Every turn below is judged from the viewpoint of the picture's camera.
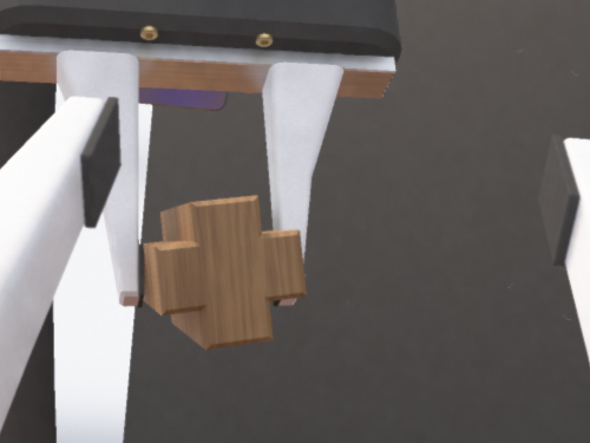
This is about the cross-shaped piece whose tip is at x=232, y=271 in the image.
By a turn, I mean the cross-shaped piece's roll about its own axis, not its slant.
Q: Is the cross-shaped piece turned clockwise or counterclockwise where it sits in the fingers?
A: counterclockwise
